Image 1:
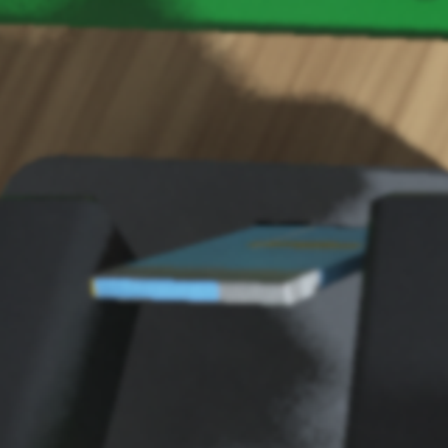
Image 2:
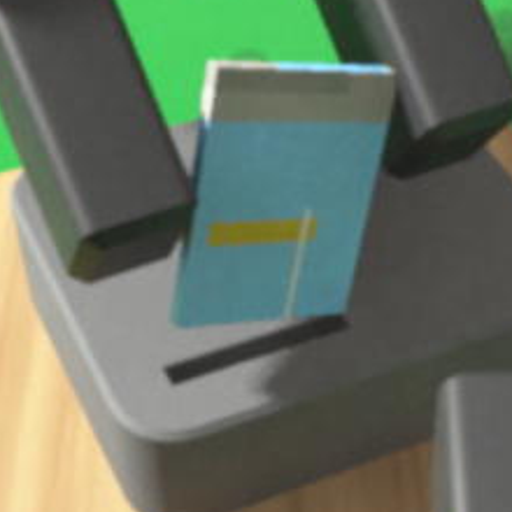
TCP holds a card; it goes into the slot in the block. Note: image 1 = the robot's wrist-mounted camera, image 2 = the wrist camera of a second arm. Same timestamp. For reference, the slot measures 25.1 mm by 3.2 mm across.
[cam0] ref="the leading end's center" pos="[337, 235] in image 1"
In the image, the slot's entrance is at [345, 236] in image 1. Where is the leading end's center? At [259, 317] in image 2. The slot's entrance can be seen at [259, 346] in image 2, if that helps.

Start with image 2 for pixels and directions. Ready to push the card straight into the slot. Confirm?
Not yet. Tilt the card's back end 9.9° left and 18.5° towards the camera, pivoting on its leading end. Turn it 2.7° clockwise, as seen from its back end. Then guide it straight in.
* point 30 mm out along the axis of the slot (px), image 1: [290, 227]
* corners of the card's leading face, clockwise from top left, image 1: [257, 226], [419, 228], [420, 244], [259, 241]
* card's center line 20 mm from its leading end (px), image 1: [251, 266]
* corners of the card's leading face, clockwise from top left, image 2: [169, 321], [335, 305], [343, 313], [177, 329]
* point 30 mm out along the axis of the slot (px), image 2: [258, 161]
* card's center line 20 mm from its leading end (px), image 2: [288, 167]
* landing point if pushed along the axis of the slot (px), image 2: [259, 346]
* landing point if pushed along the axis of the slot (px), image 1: [345, 236]

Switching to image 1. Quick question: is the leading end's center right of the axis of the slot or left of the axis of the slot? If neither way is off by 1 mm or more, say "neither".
neither
